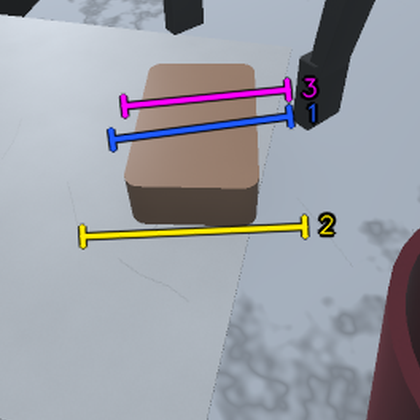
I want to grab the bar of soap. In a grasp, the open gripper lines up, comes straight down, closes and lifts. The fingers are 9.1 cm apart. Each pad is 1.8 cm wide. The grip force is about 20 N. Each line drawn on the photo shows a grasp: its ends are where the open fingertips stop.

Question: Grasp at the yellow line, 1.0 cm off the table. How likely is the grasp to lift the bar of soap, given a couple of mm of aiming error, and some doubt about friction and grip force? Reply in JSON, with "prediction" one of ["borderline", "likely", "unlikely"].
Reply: {"prediction": "unlikely"}
